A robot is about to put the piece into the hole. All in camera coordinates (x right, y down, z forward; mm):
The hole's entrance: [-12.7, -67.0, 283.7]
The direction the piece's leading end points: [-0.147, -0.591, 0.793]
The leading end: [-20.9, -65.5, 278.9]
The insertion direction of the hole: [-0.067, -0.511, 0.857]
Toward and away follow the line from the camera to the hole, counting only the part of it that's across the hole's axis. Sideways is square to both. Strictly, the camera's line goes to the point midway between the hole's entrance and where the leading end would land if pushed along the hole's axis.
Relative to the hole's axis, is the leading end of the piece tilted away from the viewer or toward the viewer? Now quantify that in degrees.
Toward, 6 degrees
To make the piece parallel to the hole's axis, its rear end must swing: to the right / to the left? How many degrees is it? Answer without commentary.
Left, 5 degrees
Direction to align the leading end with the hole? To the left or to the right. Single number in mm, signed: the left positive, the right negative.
-8.5
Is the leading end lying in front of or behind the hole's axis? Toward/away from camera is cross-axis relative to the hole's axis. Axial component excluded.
In front
